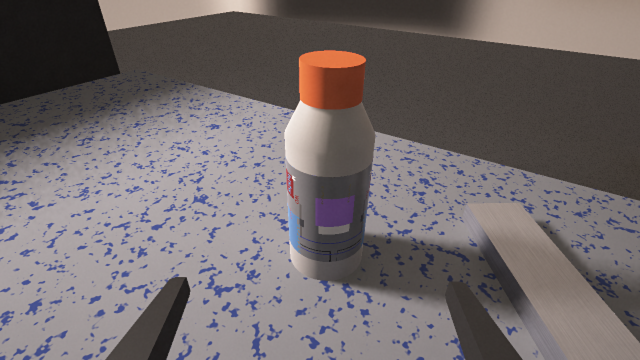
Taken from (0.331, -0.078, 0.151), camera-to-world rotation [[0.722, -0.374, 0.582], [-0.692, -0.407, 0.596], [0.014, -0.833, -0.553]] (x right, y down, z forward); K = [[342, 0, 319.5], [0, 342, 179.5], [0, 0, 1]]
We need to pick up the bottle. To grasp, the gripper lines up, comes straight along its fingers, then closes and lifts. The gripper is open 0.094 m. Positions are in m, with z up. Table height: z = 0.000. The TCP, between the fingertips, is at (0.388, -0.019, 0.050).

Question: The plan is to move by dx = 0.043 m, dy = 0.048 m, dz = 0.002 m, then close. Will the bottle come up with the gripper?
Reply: Yes

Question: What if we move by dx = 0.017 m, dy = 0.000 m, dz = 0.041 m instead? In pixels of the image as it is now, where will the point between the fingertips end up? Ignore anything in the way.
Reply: (356, 173)

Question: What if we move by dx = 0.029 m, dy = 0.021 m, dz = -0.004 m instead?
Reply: (331, 228)

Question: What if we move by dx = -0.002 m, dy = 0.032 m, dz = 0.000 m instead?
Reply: (261, 243)
